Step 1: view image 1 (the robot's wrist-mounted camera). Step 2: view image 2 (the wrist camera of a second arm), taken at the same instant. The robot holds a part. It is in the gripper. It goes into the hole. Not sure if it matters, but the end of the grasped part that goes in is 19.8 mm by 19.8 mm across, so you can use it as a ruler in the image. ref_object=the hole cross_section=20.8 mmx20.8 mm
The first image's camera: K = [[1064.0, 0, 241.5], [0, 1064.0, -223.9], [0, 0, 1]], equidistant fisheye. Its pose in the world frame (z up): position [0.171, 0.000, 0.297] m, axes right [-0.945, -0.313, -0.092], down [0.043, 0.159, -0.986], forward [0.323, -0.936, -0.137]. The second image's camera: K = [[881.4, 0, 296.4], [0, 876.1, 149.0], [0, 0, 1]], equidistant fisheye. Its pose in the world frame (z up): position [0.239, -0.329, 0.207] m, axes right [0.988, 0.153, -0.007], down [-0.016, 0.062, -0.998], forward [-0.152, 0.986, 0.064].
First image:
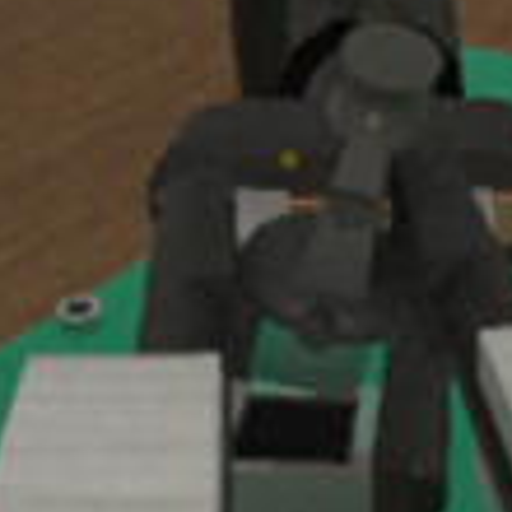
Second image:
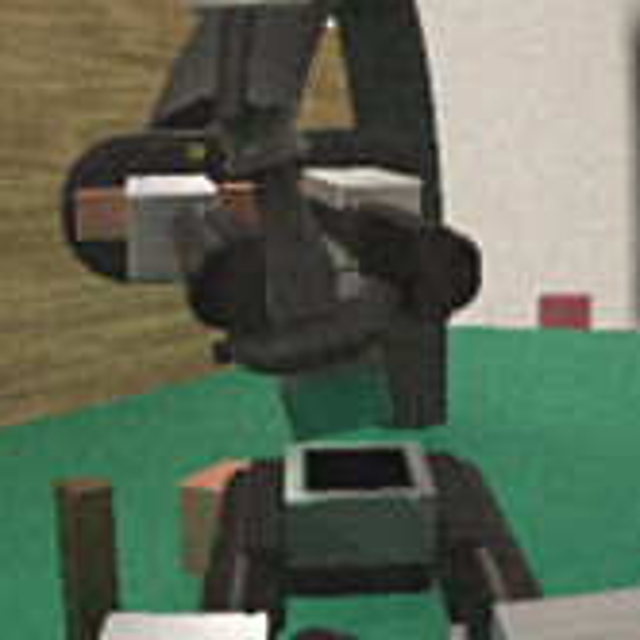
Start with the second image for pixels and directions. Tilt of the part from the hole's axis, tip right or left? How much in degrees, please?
15° right
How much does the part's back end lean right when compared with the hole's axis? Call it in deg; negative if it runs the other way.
-15
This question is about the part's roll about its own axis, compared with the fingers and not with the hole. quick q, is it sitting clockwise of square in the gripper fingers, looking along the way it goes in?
yes
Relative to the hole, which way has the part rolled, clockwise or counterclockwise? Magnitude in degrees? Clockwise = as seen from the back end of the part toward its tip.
2° clockwise
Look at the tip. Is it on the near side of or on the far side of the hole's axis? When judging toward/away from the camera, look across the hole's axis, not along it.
Near side
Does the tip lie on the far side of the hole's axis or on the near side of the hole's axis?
Near side
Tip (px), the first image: (309, 363)
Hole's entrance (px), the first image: (295, 427)
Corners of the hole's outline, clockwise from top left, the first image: (251, 395), (354, 399), (344, 461), (231, 456)
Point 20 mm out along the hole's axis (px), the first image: (291, 343)
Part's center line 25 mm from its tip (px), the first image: (339, 254)
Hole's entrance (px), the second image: (356, 468)
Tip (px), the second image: (344, 415)
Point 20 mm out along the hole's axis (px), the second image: (356, 380)
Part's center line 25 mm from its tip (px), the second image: (310, 302)
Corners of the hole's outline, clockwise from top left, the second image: (307, 450), (400, 447), (411, 486), (308, 489)
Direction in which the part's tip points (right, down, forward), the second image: [0.28, 0.96, 0.05]
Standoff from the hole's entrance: 13.4 mm
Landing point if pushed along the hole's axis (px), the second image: (345, 474)
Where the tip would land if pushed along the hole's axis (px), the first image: (311, 418)
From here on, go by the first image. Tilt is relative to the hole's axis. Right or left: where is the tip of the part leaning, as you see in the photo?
left
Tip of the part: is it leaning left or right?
Left.
